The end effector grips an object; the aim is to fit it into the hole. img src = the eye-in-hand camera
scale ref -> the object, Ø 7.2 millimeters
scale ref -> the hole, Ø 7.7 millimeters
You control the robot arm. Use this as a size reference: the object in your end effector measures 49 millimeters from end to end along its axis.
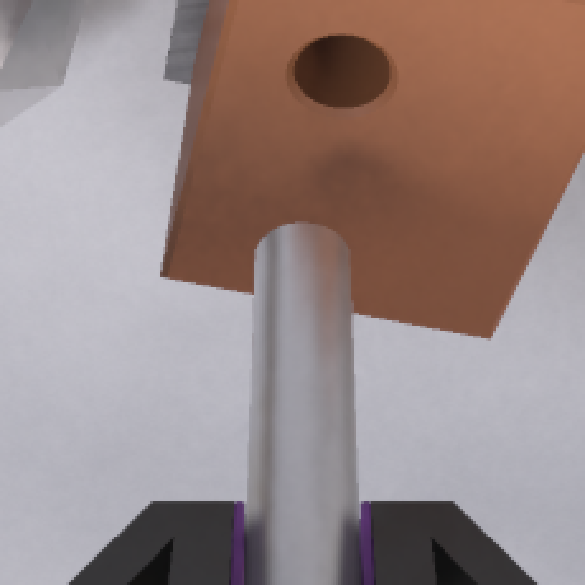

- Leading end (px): (302, 257)
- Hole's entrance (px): (342, 77)
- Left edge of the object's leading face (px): (255, 256)
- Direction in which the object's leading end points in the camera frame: [0.00, -0.62, 0.78]
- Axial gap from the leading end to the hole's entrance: 12 mm
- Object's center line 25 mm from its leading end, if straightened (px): (283, 552)
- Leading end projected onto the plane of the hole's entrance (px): (309, 147)
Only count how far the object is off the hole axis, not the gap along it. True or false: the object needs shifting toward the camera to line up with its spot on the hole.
True
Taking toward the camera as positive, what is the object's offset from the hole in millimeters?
-8 mm
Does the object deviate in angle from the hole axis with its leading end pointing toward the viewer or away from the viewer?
Away
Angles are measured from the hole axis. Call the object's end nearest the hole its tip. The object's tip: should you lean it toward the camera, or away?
toward
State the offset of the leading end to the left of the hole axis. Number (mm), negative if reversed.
2
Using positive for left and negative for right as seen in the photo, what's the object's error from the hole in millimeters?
+2 mm
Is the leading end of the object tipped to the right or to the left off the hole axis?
Left
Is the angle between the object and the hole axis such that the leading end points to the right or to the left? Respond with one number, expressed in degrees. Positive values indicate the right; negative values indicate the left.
-3
